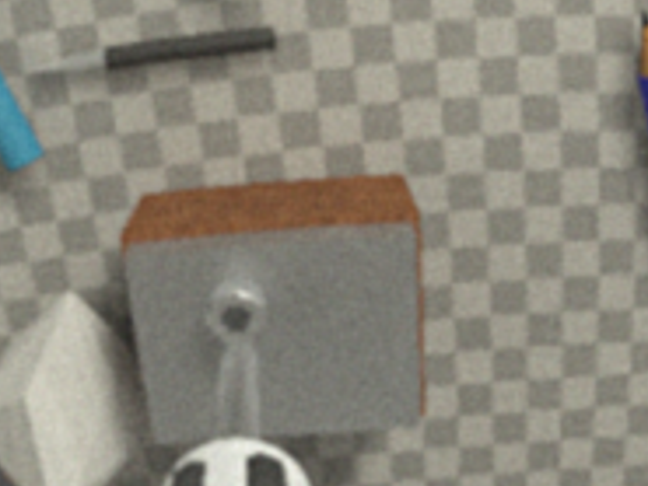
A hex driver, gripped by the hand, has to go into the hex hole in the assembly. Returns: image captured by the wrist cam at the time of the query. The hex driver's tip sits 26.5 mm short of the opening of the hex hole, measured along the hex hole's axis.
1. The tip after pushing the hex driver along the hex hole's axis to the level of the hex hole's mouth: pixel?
(243, 315)
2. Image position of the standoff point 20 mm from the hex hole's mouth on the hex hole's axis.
(232, 348)
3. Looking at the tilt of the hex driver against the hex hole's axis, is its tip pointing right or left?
left
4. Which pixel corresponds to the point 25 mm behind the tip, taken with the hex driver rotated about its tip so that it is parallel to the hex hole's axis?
(234, 401)
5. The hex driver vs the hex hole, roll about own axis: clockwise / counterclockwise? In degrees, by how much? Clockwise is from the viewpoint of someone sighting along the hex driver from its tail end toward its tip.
Can't tell exactly from this view: probably between 23° clockwise and 5° counterclockwise. A closer look or another angle would help.
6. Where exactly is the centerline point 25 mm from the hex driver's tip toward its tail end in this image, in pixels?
(238, 390)
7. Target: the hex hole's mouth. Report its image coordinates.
(236, 318)
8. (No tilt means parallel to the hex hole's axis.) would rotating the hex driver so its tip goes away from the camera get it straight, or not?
no
